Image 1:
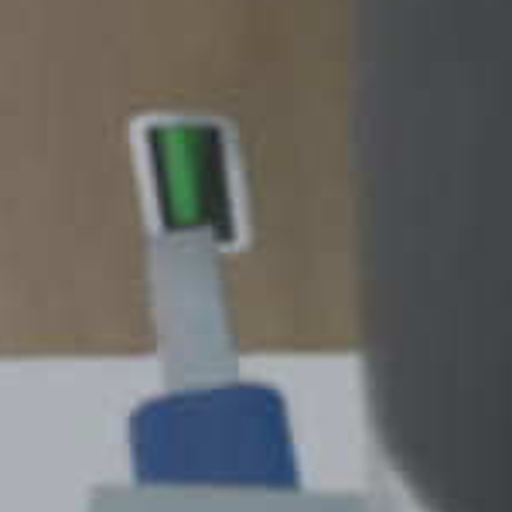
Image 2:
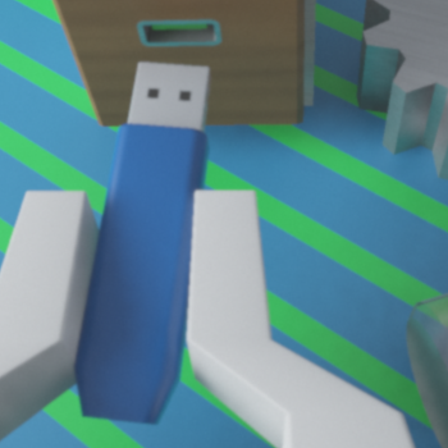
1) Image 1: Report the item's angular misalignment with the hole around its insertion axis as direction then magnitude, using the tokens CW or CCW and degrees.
CW 2

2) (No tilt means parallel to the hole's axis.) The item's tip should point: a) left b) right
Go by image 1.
b

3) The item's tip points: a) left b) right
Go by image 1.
a

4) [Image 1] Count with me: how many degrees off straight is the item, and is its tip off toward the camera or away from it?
3 degrees, toward the camera.
